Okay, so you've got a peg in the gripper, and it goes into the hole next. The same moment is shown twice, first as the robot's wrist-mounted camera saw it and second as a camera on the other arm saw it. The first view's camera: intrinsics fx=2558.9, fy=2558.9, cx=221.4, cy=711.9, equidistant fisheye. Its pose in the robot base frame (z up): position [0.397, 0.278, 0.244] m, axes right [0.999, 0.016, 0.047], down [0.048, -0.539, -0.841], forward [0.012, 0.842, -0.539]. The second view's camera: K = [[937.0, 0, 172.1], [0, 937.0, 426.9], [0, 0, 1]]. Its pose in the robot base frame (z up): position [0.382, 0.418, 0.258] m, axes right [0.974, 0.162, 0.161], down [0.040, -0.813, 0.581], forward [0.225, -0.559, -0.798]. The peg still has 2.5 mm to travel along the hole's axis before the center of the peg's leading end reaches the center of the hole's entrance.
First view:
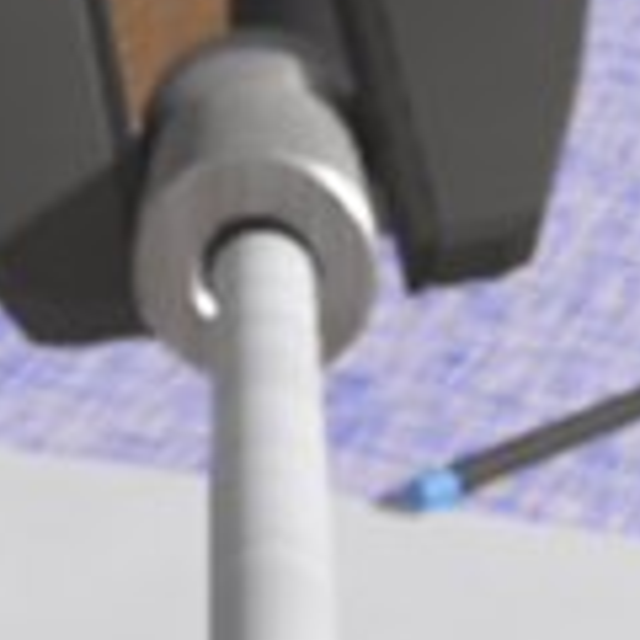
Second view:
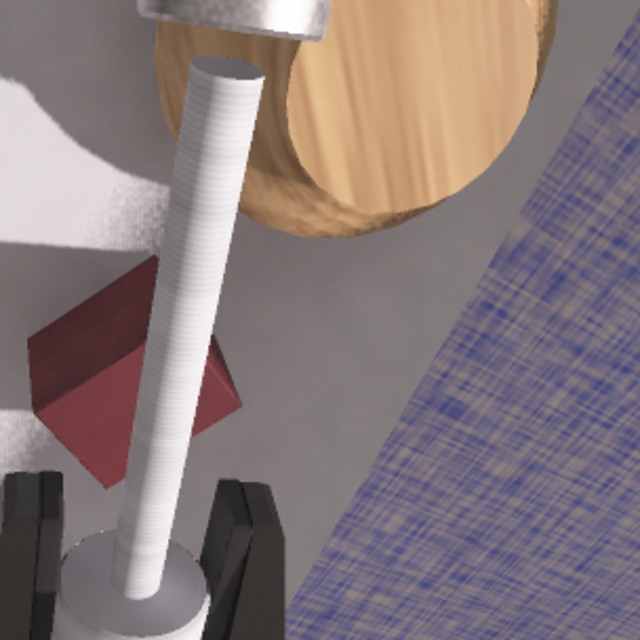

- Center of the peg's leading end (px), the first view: (261, 279)
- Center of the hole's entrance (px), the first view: (256, 272)
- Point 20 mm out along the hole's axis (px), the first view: (259, 366)
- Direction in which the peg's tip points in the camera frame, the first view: [0.00, -0.57, 0.82]
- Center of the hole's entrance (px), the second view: (230, 28)
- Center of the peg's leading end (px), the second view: (228, 67)
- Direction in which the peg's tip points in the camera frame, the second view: [0.15, -0.79, -0.59]
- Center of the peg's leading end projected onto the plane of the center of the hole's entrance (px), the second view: (233, 29)
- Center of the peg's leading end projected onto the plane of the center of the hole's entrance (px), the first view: (261, 269)
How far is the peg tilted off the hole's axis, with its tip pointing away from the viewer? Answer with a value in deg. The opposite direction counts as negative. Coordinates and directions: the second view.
-12
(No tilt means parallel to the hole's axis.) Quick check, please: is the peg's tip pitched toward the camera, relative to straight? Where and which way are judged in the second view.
Yes
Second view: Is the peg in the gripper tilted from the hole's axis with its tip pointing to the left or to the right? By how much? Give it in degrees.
Right, 2°
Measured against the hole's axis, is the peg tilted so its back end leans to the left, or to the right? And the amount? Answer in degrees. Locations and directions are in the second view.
Left, 2°
